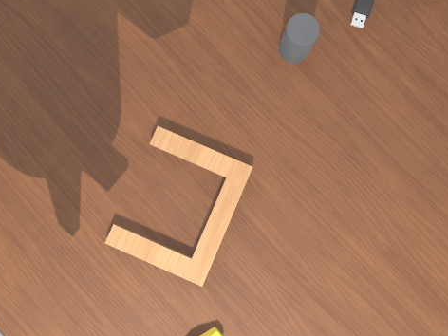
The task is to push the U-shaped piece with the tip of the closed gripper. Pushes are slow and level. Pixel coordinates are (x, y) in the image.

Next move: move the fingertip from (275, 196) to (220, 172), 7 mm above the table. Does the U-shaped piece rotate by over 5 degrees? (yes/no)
yes

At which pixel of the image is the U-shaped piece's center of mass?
(191, 209)

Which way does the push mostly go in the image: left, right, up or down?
left
